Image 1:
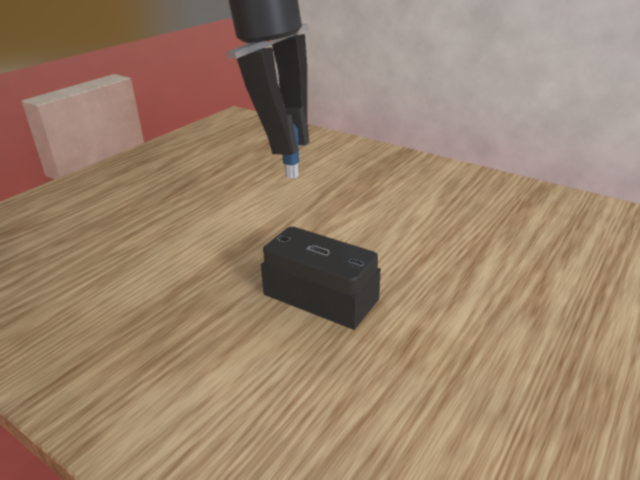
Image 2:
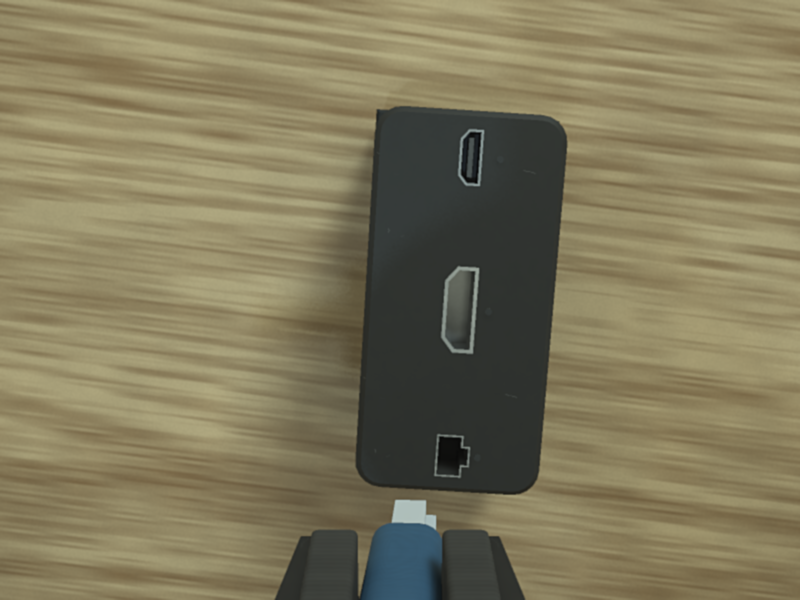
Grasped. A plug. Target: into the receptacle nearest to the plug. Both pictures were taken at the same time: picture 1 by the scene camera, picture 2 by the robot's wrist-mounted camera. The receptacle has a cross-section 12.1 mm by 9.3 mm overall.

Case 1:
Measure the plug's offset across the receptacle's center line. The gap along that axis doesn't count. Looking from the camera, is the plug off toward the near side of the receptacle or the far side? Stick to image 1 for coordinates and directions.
Far side
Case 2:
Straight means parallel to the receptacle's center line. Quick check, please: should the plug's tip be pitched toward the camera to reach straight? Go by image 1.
No
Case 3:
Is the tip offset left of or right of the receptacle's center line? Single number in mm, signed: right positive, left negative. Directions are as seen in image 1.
12.2
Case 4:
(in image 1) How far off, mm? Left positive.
-12.2 mm
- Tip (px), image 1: (291, 176)
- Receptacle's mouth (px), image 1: (283, 238)
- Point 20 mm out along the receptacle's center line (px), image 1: (282, 222)
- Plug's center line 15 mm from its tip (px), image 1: (291, 162)
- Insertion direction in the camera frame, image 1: [0.02, 0.85, 0.53]
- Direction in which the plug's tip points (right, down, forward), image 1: [0.02, 0.88, 0.47]
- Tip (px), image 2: (410, 525)
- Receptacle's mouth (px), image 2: (448, 456)
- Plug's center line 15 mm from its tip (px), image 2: (407, 557)
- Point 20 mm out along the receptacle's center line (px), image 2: (453, 477)
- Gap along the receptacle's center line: 70.2 mm
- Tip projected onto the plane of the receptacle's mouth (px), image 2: (407, 434)
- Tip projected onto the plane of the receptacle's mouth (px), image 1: (294, 234)
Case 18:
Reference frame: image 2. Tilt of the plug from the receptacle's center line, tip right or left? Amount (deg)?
4 degrees right
